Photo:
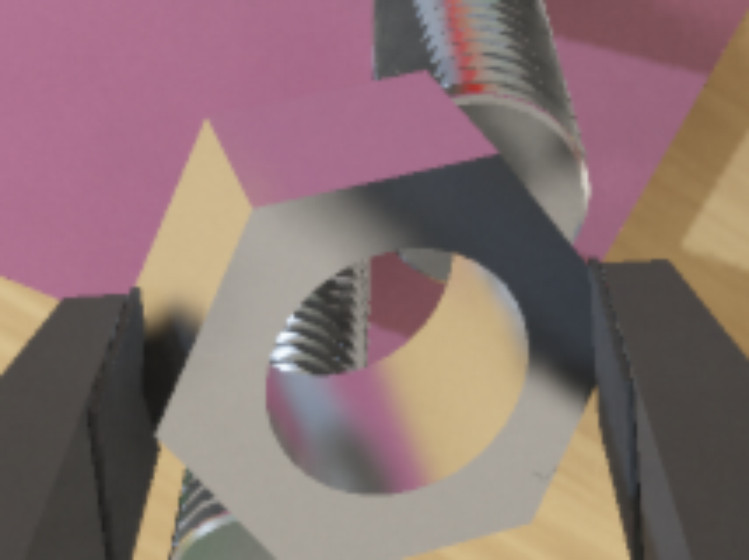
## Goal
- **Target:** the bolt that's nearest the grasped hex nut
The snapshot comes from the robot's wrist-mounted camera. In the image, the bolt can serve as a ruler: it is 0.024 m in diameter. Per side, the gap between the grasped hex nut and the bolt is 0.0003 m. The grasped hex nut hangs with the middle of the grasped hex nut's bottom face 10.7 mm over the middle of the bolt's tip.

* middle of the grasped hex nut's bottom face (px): x=338, y=266
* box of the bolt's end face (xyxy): [378, 103, 583, 286]
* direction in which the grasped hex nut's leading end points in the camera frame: [-0.25, -0.25, 0.93]
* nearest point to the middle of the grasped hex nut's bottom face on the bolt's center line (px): x=487, y=247

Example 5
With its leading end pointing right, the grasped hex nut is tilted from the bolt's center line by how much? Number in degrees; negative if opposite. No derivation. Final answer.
-17

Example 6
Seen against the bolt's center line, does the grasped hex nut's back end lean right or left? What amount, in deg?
right, 17°
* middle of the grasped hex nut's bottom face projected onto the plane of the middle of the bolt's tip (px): x=340, y=214
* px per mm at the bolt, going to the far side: 8.5
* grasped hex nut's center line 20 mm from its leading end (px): x=398, y=372
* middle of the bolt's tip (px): x=480, y=196
